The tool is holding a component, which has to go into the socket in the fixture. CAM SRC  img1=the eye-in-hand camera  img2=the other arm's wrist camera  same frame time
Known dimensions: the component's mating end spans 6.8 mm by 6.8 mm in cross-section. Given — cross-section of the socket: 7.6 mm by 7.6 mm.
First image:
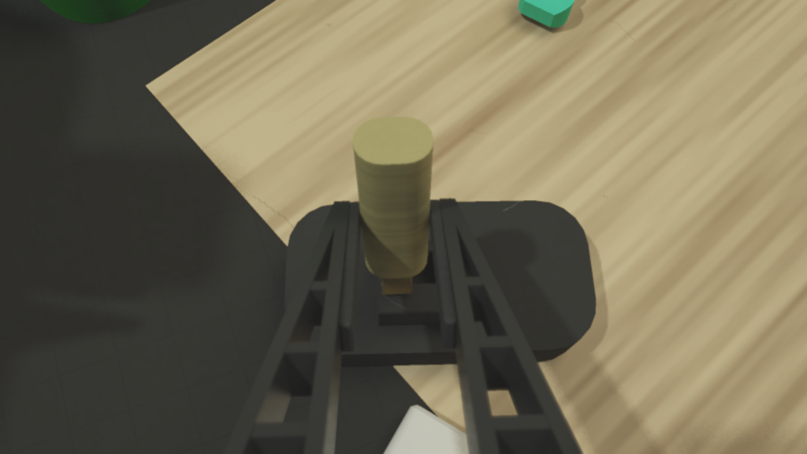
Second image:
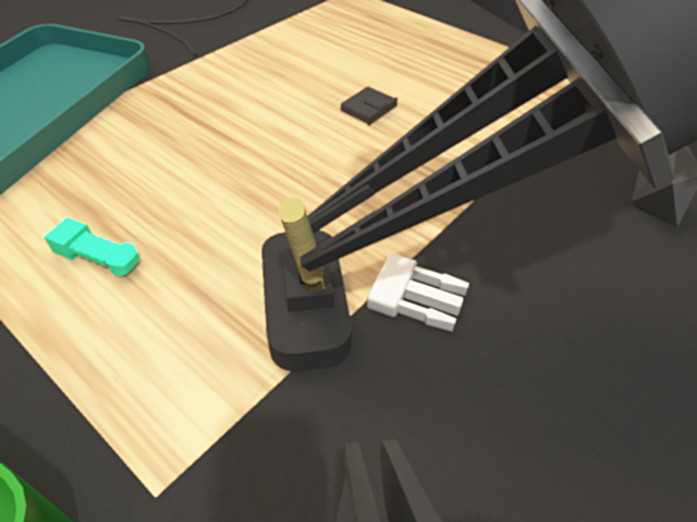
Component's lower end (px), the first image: [396, 281]
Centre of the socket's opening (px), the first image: [424, 267]
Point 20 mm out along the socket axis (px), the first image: [429, 235]
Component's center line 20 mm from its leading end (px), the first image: [395, 235]
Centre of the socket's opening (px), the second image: [307, 277]
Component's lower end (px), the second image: [316, 286]
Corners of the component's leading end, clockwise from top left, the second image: [308, 282], [323, 278], [325, 290], [310, 293]
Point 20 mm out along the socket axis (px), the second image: [305, 247]
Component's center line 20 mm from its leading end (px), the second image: [307, 258]
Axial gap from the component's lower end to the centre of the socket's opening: 0.7 mm
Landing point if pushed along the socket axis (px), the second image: [316, 287]
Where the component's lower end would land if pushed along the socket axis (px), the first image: [396, 282]
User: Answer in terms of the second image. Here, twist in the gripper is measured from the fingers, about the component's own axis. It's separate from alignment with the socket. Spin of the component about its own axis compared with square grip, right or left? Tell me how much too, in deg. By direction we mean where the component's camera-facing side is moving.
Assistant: 1° right
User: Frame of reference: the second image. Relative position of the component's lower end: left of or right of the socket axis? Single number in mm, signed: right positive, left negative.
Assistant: 3.9
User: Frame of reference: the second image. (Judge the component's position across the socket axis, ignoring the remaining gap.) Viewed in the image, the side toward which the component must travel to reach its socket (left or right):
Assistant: Left
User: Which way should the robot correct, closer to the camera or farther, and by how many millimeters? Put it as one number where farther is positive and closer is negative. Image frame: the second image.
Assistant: +6.2 mm
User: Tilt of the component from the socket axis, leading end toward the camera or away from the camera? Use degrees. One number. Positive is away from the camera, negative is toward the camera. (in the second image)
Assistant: 2
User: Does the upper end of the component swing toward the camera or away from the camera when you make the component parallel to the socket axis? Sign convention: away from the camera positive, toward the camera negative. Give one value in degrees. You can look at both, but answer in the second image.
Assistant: 2
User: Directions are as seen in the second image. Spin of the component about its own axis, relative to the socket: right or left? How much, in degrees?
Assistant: 1° right
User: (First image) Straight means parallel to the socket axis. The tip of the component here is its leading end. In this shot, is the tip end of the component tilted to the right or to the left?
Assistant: It's tilted to the right.
